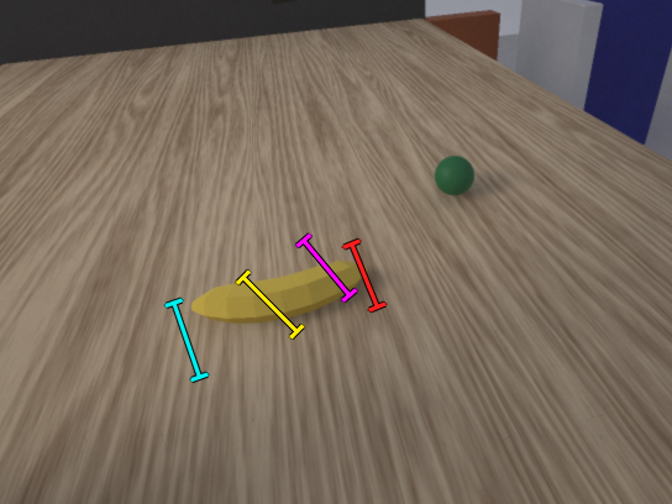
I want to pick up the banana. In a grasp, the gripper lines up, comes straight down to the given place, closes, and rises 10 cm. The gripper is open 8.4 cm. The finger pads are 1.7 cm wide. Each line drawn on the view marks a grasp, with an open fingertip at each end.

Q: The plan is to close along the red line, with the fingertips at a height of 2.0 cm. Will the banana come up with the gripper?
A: No.
